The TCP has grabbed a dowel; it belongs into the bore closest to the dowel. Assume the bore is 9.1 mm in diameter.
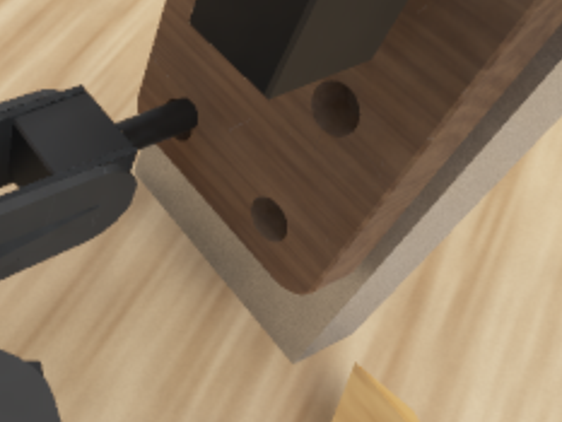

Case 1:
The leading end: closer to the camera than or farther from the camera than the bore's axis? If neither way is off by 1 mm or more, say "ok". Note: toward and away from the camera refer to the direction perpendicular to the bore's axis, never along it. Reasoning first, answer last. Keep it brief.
Leading end at [187, 113], bore at [177, 120]
Gap along the axis ≈ 0.2 mm
Pushed straight in, it lands at [187, 113]
Its miss has a component of 11.8 px closer to the camera
Scale that way ≈ 2.96 px/mm
Offset = 11.8 / 2.96 = 4.0 mm
=> Closer
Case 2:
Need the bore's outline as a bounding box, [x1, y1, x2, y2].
[163, 98, 192, 141]
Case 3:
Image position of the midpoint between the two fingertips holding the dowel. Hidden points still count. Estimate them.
[100, 152]
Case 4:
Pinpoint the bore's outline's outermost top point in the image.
[170, 99]
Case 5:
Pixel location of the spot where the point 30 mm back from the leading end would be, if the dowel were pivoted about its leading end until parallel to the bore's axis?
[57, 162]
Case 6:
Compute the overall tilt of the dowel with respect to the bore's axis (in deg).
0°
